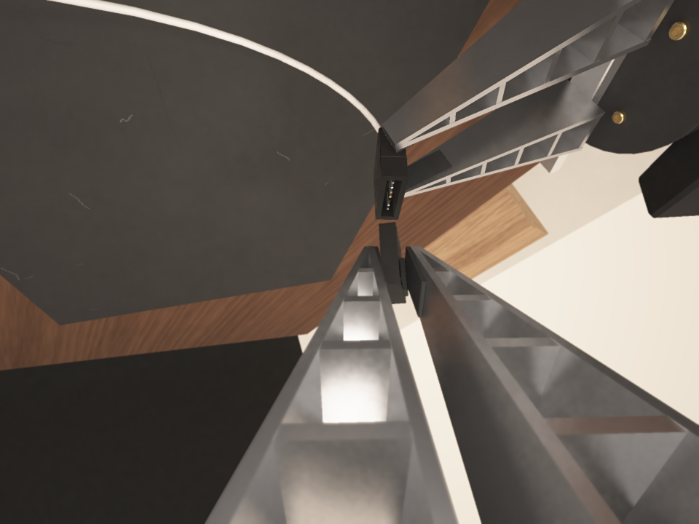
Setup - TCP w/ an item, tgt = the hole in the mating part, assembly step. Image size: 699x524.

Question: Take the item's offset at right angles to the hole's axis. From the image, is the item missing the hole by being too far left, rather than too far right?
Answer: Yes
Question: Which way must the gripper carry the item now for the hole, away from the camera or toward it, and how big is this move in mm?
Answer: Away from the camera, 5 mm.
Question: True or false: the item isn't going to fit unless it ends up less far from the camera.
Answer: False
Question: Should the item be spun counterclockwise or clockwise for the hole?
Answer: Clockwise
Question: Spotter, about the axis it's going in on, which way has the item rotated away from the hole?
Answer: Counterclockwise
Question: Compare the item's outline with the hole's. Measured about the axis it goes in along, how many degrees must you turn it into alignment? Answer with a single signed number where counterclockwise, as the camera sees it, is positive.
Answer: -14 degrees
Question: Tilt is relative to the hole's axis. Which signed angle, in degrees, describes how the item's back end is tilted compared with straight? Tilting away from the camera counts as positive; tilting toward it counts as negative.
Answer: +6°
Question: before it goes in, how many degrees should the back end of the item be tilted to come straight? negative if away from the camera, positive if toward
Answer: +6°
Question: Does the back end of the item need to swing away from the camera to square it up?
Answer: No
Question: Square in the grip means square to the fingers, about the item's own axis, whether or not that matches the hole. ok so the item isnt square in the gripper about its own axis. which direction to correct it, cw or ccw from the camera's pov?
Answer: cw
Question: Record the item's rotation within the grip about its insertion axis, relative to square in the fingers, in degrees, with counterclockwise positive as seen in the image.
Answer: +14°
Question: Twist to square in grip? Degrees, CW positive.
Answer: +14°
